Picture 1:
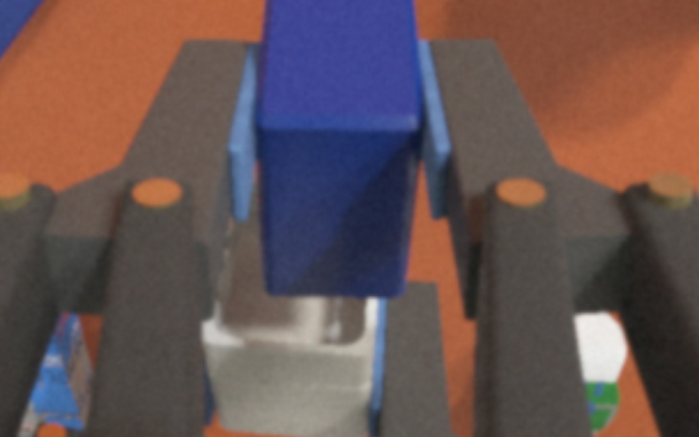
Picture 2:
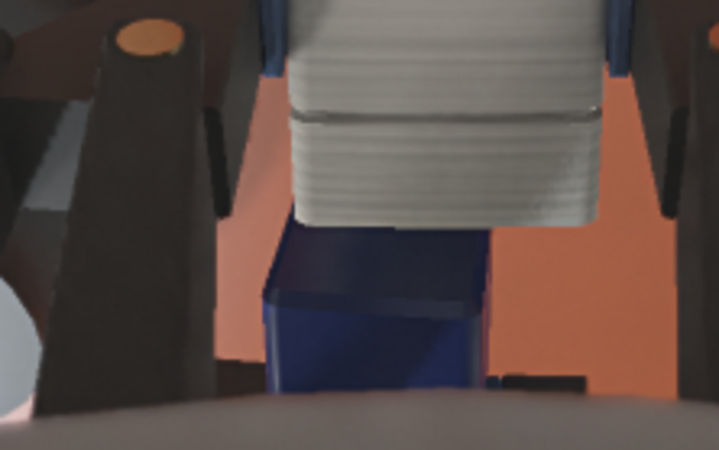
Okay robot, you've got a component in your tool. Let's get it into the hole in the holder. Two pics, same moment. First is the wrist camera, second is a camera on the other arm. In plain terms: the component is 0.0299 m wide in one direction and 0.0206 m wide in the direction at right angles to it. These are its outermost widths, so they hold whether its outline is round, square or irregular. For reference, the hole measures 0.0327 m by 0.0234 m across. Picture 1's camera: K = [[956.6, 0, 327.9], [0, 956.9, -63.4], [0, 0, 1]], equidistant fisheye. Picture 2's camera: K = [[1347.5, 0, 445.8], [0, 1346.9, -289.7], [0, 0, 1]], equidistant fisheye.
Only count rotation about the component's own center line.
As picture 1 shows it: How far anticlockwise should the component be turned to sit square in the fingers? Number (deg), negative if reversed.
0.0

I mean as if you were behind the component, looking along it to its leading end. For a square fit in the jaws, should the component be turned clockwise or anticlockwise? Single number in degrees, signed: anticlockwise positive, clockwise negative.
0.0
